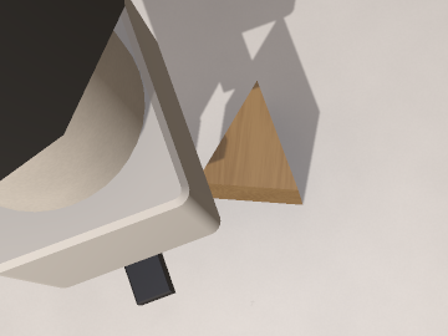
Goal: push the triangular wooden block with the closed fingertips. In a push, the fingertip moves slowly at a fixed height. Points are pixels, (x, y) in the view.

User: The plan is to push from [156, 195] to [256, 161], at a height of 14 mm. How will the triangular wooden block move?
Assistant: It slides, and turns counterclockwise by about 25° (seen from above).
